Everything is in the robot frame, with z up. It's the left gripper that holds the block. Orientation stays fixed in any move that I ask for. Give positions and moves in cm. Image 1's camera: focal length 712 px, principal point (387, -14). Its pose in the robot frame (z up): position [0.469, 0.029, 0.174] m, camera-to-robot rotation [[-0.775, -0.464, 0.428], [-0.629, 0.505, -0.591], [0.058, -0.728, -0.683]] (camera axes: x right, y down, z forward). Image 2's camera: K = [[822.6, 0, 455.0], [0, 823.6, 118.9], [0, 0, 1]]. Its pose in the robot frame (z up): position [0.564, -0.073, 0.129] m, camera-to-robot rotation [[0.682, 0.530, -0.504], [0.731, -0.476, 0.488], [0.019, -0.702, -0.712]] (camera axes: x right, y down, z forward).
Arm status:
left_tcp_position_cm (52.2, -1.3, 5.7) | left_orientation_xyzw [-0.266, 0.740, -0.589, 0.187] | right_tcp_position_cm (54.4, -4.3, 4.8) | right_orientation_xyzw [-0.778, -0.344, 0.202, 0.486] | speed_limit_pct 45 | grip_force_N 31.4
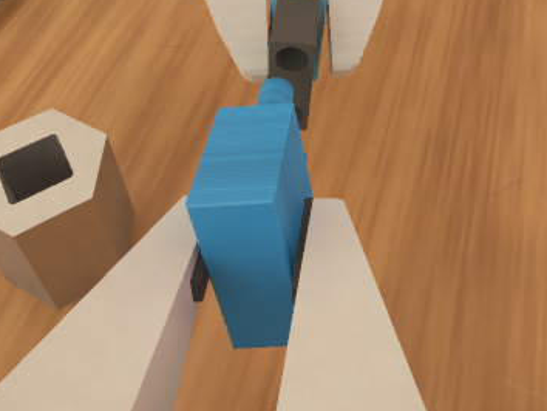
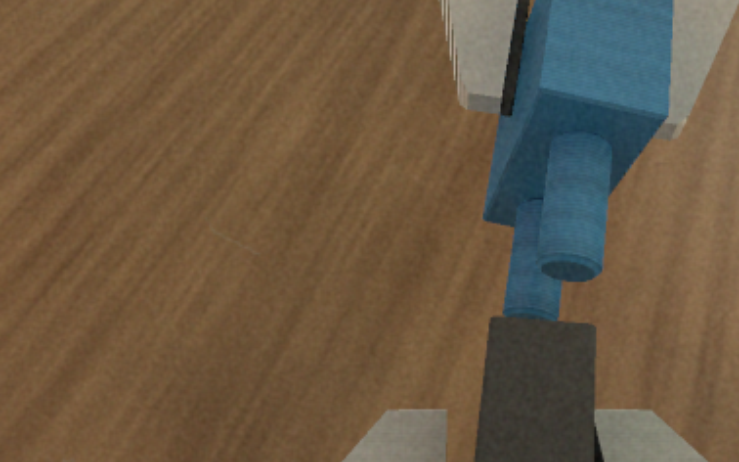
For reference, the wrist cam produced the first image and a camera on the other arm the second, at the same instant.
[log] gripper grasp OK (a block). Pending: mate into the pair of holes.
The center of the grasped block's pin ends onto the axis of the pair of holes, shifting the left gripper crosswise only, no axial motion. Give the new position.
(52.2, -1.3, 5.7)
